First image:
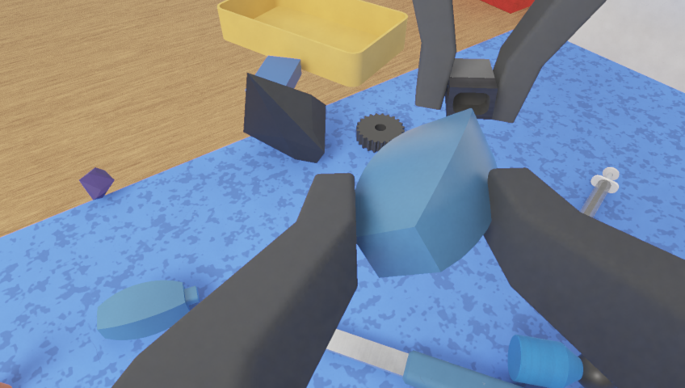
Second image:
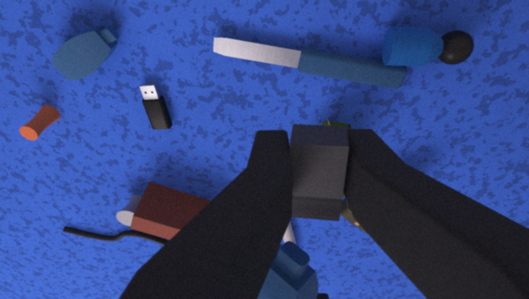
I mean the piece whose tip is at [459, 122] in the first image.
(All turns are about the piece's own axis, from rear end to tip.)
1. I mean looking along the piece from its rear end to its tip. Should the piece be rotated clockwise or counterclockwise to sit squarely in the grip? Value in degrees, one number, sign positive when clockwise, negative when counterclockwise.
+31
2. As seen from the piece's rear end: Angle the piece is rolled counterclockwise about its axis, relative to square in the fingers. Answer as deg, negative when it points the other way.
+31
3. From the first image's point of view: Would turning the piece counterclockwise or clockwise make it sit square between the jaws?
clockwise
